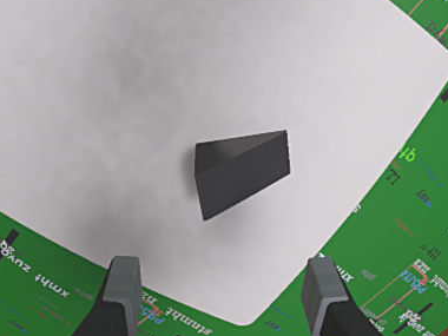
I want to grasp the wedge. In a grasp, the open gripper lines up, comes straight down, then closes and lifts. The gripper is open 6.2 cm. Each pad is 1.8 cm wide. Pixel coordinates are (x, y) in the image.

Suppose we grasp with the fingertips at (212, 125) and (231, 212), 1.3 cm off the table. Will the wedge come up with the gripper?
Yes
